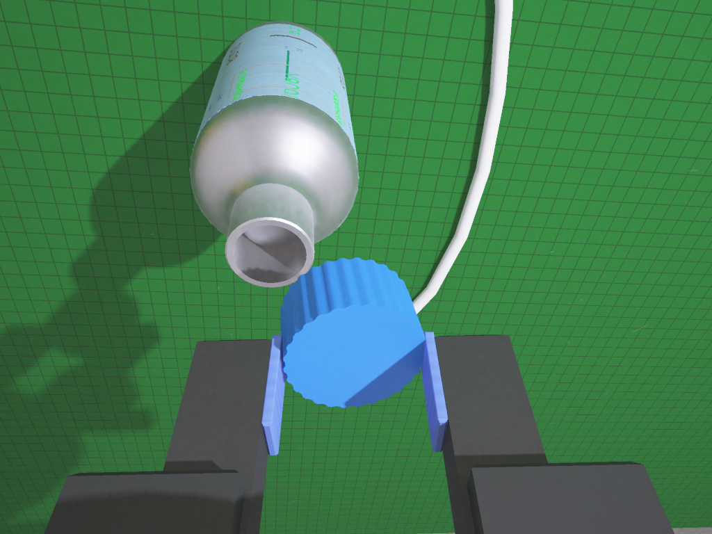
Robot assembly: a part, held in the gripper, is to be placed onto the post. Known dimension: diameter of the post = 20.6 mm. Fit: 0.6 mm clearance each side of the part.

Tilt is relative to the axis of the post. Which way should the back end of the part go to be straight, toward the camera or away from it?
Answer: Away from the camera, by 3.0°.

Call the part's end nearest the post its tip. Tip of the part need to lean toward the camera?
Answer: Yes

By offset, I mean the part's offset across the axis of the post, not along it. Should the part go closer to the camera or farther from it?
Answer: Farther

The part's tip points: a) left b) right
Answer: a

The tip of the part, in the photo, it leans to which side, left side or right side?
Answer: left

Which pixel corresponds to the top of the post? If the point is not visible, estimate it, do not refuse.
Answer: (270, 255)

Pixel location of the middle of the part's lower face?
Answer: (345, 311)

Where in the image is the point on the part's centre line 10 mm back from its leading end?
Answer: (353, 345)

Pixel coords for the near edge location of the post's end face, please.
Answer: (268, 219)

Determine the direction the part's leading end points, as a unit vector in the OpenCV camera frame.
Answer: [-0.15, -0.59, 0.79]

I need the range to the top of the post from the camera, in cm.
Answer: 12.7 cm

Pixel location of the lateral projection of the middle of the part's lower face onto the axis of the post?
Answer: (265, 319)

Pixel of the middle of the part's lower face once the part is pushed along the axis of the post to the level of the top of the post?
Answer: (340, 248)
